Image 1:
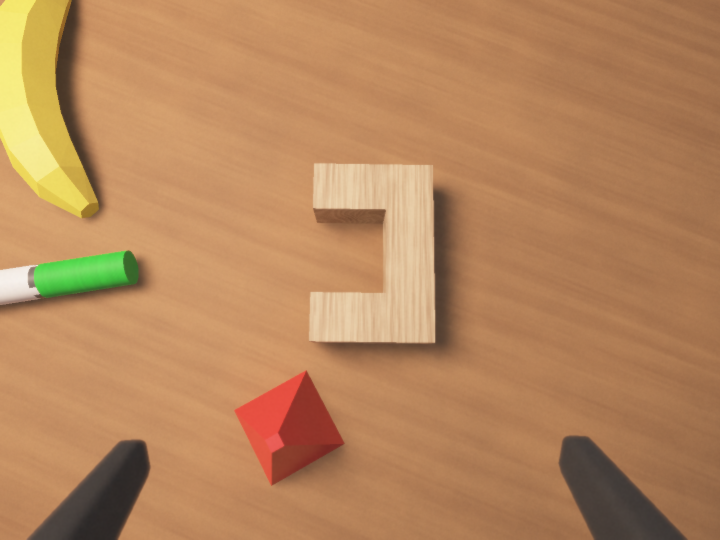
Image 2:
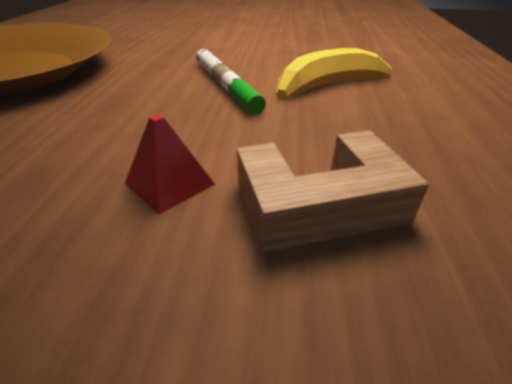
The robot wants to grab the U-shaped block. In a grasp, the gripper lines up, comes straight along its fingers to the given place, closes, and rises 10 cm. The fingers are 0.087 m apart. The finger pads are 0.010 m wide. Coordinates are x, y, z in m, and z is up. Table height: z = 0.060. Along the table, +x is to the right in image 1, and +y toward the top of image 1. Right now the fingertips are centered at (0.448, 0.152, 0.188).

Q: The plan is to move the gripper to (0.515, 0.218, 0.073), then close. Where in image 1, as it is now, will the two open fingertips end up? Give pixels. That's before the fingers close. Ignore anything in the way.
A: (405, 256) and (592, 256)

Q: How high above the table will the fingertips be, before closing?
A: 0.013 m

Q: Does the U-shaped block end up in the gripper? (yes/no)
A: no

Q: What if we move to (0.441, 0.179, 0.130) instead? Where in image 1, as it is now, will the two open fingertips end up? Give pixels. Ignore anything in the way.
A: (205, 334) and (464, 332)

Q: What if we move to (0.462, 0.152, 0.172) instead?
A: (233, 441) and (589, 438)
